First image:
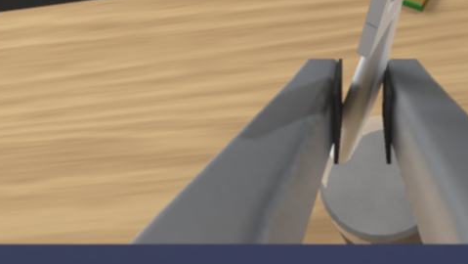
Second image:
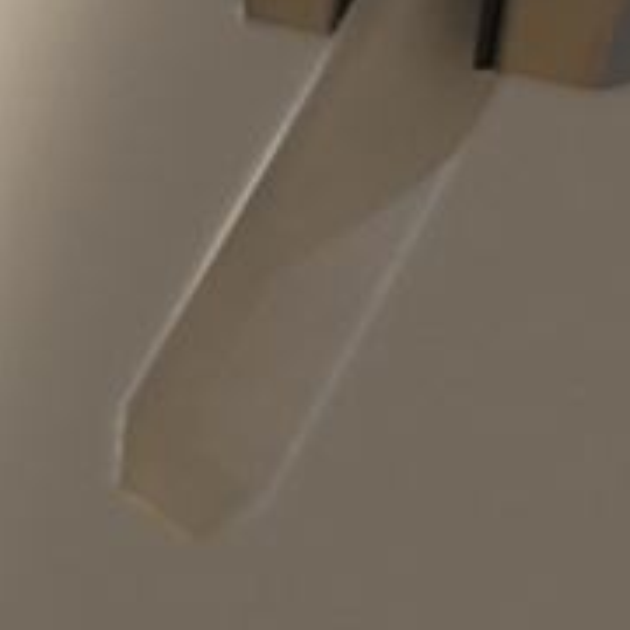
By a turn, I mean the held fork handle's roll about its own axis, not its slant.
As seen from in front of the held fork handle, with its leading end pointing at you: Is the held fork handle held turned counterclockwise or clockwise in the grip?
counterclockwise

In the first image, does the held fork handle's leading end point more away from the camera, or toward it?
away

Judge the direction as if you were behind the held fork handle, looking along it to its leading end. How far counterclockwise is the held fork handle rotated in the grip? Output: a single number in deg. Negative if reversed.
-28

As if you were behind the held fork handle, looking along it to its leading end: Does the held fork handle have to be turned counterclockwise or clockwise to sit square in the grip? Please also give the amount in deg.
counterclockwise, 28 deg
